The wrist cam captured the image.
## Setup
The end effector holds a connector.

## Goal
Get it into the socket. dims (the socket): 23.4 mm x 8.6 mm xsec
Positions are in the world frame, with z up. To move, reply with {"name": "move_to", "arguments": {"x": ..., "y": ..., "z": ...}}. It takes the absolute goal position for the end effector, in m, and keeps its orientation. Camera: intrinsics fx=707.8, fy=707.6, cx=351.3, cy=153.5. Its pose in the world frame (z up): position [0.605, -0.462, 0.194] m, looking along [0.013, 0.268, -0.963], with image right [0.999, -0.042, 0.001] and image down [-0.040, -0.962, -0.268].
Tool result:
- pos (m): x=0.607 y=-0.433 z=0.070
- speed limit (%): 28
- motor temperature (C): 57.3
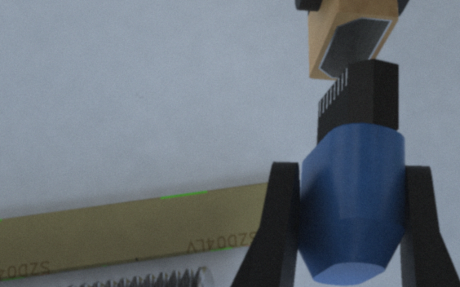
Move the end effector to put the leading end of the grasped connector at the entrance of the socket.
{"name": "move_to", "arguments": {"x": 0.607, "y": -0.425, "z": 0.069}}

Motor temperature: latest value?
57.3 C
